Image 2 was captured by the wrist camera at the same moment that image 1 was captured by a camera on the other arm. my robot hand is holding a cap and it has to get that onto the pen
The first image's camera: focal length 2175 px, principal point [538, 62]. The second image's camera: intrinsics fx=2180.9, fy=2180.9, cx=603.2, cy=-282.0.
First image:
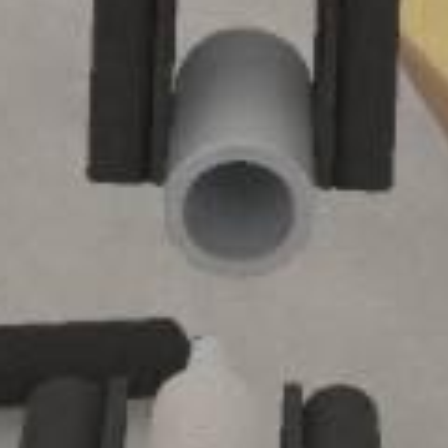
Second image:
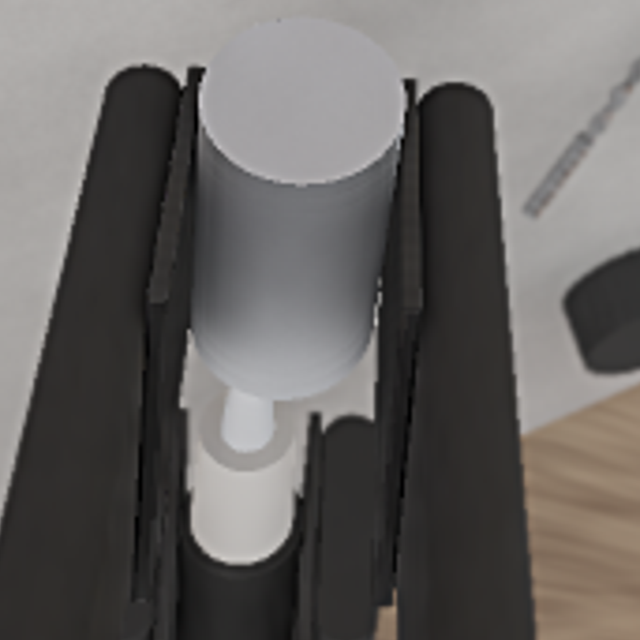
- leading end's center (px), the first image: [239, 211]
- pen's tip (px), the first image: [207, 351]
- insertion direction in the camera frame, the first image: [0.12, 0.36, -0.92]
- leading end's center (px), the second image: [282, 318]
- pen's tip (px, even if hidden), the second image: [251, 363]
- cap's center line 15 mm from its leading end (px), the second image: [292, 209]
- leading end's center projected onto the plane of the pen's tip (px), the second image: [274, 427]
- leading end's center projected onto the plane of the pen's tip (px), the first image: [236, 291]
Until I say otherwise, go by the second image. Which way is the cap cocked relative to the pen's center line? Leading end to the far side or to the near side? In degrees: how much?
far side, 1°
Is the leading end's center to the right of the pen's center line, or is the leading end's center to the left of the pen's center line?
right
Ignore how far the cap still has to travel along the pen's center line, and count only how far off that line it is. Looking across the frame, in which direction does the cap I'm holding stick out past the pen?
To the right.
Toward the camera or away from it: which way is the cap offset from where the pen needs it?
Toward
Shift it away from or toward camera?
Away
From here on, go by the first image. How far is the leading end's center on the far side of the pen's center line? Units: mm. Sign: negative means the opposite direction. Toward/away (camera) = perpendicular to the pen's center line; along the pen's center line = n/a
-6
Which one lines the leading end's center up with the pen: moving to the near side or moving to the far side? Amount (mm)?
far side, 6 mm
